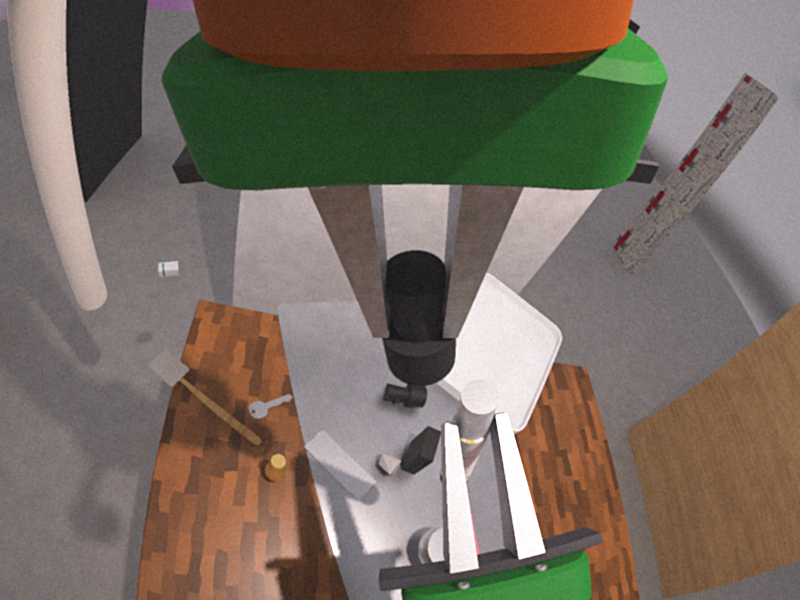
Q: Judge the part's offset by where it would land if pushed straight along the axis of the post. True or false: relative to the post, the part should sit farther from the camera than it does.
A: False
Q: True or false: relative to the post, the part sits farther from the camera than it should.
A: True
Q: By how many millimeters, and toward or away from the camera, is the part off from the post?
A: 4.4 mm away from the camera.
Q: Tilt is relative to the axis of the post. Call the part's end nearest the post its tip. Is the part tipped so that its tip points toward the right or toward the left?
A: Its tip points toward the right.
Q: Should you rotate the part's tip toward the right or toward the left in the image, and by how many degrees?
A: Toward the left, 3.6°
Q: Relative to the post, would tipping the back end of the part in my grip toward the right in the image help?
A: Yes
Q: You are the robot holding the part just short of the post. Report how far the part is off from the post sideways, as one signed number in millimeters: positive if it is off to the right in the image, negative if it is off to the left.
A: -25.8 mm
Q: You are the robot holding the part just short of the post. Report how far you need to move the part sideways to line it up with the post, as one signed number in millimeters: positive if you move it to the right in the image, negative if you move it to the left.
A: +25.8 mm
